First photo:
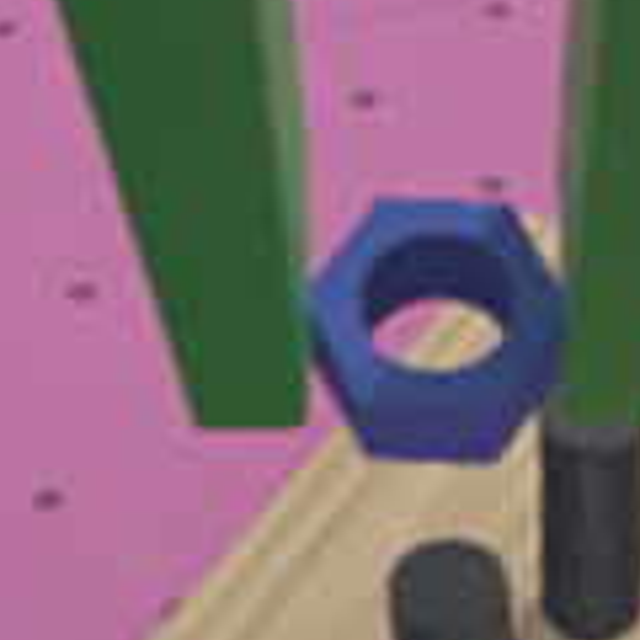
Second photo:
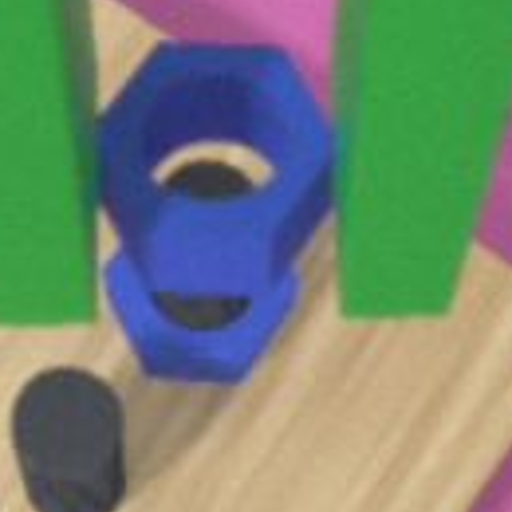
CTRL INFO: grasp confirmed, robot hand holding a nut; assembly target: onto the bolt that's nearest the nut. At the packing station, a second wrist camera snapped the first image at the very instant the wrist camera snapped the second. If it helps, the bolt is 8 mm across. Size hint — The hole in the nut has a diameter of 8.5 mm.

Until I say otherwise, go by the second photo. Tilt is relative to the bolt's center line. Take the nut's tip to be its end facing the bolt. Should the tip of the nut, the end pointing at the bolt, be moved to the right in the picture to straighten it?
No

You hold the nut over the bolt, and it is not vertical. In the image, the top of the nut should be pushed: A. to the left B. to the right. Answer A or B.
B

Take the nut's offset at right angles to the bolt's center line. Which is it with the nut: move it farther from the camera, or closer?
Move it farther from the camera, 4.2 mm.

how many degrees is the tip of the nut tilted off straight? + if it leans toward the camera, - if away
+13°
